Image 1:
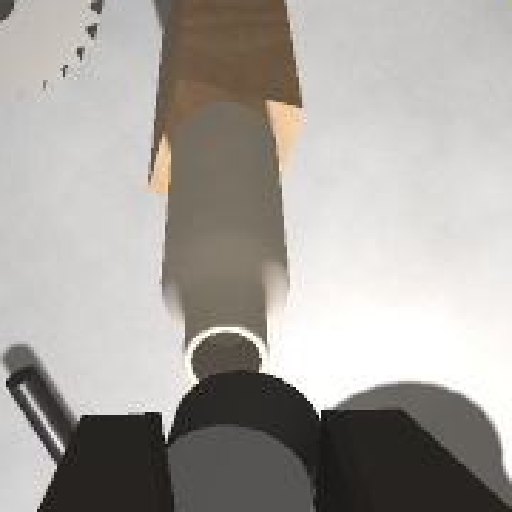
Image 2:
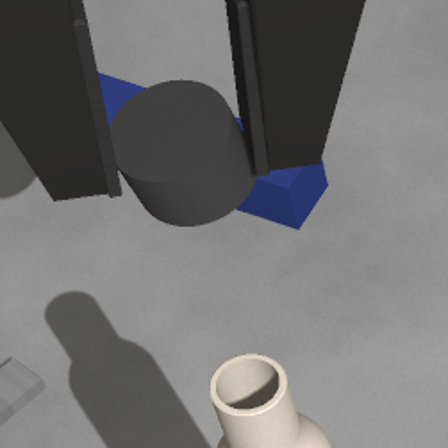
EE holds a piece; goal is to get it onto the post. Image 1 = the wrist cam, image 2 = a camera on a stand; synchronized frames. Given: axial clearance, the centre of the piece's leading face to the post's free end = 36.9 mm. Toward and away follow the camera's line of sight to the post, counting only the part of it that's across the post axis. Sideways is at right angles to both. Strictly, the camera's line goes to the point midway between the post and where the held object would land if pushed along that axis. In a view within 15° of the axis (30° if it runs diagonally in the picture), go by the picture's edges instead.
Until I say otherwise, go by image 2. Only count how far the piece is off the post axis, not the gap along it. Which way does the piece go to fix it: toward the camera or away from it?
Toward the camera, 12 mm.

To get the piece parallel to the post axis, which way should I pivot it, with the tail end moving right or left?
right
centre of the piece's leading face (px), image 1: (248, 431)
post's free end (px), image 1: (226, 362)
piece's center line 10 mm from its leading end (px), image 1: (235, 480)
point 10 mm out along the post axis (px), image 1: (226, 398)
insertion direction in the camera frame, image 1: [0.09, -0.28, 0.96]
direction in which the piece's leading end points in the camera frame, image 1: [0.25, -0.32, 0.91]
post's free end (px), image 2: (247, 383)
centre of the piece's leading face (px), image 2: (198, 177)
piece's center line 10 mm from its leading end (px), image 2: (173, 136)
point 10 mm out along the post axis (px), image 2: (235, 348)
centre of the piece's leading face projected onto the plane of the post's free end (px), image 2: (245, 324)
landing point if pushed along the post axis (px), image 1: (244, 289)

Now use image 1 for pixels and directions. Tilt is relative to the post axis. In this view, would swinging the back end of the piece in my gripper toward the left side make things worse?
Yes
